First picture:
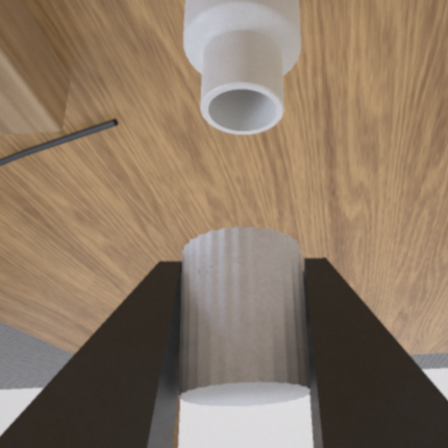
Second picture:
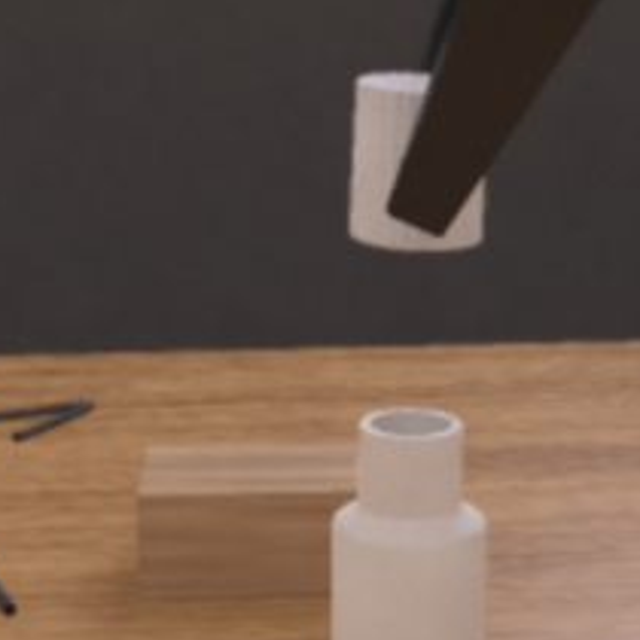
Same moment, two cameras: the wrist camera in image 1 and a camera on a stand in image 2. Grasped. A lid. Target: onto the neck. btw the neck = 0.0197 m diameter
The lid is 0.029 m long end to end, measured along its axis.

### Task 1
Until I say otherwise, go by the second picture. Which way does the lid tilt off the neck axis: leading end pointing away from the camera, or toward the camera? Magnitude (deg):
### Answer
Away, 1°
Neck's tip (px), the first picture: (242, 111)
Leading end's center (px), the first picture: (242, 253)
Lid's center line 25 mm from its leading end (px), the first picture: (245, 373)
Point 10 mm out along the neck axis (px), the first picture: (242, 147)
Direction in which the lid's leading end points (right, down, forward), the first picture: [-0.05, -0.90, 0.43]
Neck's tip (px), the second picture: (410, 423)
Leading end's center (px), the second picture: (415, 235)
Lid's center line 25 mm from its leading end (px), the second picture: (422, 104)
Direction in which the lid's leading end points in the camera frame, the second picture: [-0.05, 0.99, 0.13]
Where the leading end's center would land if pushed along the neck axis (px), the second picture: (412, 423)
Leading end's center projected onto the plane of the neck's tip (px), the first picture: (242, 110)
